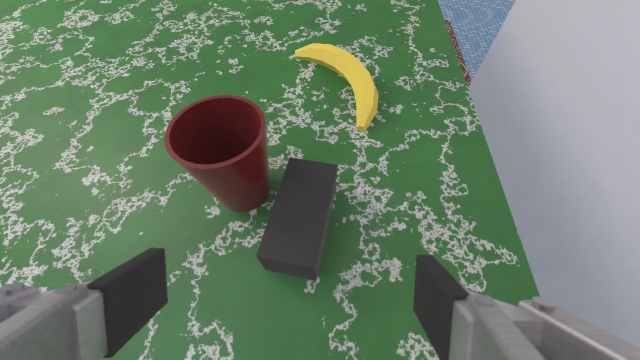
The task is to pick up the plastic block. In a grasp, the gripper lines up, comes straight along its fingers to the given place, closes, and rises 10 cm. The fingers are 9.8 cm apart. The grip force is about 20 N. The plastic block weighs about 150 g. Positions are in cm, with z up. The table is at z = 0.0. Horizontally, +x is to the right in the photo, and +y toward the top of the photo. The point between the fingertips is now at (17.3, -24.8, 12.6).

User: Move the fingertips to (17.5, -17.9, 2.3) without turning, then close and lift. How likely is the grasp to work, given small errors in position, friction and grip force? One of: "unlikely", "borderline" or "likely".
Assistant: likely
